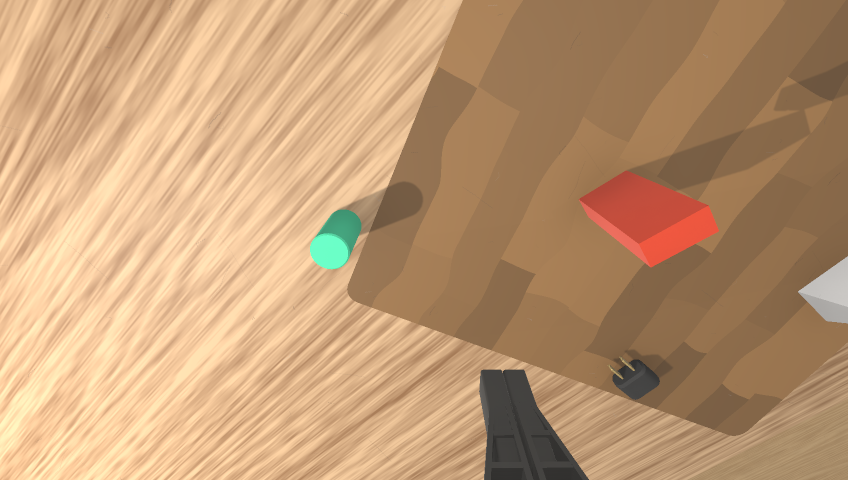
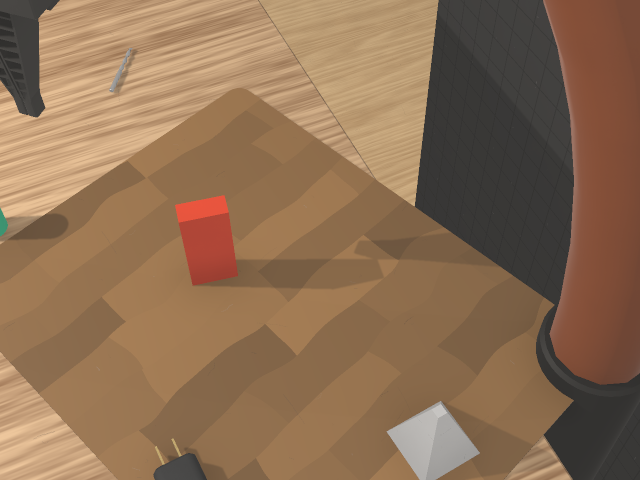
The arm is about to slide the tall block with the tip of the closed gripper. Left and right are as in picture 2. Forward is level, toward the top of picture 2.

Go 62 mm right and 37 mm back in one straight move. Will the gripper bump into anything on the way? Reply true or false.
false
